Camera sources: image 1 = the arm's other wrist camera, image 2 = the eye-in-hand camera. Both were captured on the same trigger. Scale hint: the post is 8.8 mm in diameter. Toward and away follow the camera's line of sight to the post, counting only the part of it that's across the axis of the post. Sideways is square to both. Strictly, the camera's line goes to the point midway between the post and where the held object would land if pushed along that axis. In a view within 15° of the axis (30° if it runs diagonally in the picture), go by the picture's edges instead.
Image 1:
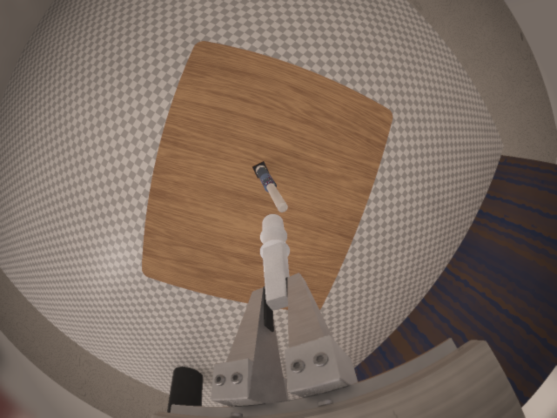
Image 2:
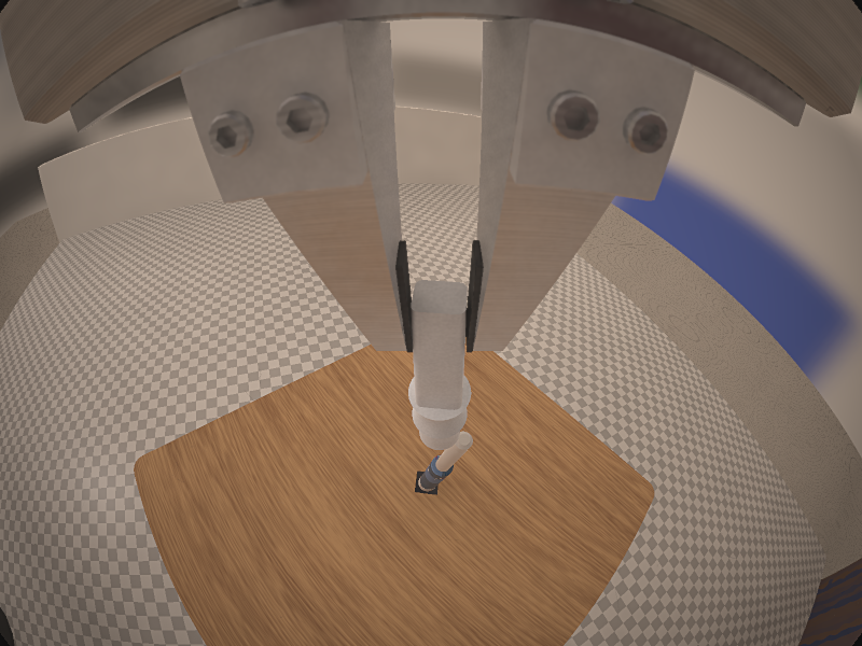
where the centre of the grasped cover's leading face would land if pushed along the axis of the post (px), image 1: (270, 216)
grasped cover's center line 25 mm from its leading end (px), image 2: (439, 406)
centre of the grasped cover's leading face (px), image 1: (272, 223)
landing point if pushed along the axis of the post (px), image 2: (435, 439)
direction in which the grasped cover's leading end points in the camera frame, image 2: [0.02, 0.63, 0.78]
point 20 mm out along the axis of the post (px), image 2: (476, 425)
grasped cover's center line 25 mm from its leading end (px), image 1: (274, 241)
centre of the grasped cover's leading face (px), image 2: (439, 431)
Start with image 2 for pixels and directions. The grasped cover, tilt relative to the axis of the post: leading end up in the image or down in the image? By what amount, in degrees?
2° down
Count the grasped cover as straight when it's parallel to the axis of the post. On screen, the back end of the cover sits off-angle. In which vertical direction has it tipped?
Up
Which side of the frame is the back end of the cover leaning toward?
Left
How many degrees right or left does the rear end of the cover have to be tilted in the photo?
9° right.
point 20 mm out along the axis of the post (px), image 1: (289, 219)
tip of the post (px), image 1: (283, 208)
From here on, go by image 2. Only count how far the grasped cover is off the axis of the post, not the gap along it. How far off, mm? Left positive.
13.0 mm
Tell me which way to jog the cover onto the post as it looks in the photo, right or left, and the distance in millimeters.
Right, 13.0 millimeters
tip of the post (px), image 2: (464, 439)
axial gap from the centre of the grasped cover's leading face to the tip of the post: 11.2 mm
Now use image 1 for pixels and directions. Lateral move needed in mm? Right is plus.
12.9 mm
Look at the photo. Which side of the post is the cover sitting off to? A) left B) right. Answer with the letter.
A
